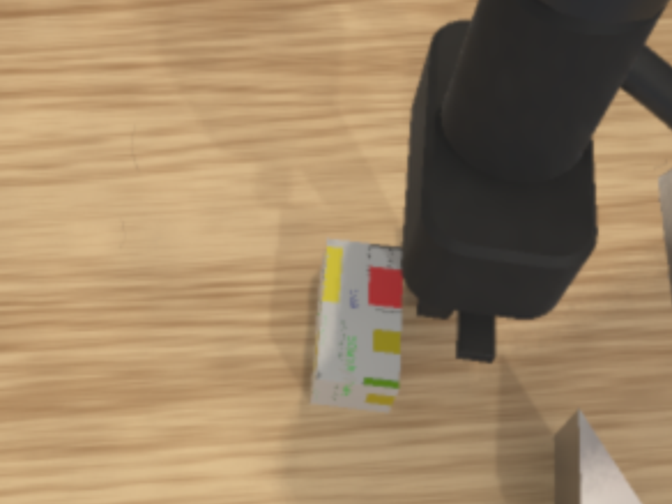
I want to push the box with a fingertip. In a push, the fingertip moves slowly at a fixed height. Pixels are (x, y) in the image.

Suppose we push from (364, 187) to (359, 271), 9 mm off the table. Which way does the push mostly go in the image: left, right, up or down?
down

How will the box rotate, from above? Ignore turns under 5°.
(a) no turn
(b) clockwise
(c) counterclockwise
a
